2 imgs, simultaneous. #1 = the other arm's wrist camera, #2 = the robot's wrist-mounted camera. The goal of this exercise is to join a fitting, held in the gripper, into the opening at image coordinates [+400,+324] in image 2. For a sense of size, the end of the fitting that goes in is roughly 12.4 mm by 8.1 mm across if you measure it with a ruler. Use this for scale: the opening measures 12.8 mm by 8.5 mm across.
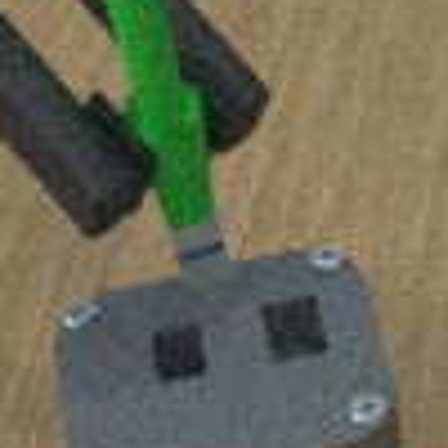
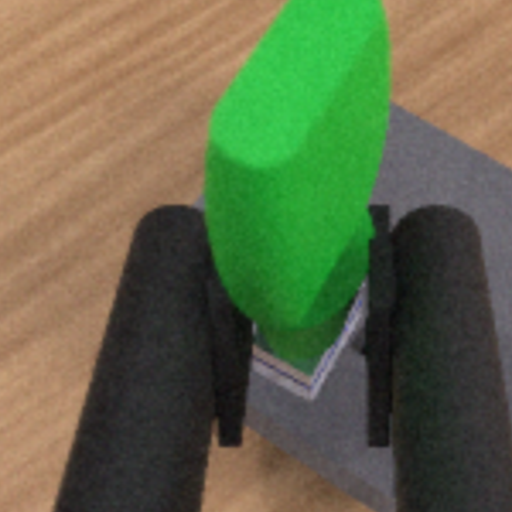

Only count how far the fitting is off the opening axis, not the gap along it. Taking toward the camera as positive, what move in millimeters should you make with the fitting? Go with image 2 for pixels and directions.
-5.9 mm

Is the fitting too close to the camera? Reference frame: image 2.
Yes.

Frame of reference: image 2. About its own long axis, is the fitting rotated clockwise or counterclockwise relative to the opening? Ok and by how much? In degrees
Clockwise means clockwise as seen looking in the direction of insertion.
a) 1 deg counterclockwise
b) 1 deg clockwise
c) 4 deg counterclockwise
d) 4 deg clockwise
c

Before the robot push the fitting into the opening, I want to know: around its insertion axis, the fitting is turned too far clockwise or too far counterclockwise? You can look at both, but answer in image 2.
Too far counterclockwise

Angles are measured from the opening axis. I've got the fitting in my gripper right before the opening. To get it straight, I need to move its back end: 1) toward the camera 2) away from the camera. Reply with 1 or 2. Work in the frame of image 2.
2

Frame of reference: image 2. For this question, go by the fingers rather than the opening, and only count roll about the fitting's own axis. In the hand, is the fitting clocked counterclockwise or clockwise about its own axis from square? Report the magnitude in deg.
Clockwise, 29 deg

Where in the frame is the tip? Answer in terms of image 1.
(203, 265)

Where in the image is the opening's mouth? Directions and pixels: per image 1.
(178, 353)

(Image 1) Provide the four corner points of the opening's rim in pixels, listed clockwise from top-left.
(150, 334), (198, 323), (207, 373), (158, 385)

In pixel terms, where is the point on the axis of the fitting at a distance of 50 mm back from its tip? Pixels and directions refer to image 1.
(141, 32)

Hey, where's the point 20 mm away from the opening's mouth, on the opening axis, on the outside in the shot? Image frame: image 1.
(158, 270)

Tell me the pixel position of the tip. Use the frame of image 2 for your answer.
(308, 344)

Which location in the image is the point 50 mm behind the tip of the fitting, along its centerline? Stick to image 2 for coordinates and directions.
(303, 196)

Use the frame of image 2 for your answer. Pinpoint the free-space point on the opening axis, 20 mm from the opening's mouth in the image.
(408, 272)

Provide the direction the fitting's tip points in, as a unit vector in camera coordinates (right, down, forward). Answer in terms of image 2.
[-0.04, 0.42, 0.90]

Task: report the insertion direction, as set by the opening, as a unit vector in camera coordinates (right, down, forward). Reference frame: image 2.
[-0.03, 0.47, 0.88]

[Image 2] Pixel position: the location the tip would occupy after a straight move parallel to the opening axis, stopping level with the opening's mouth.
(309, 364)

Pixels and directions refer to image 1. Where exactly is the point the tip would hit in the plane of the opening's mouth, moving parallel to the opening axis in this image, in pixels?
(211, 301)
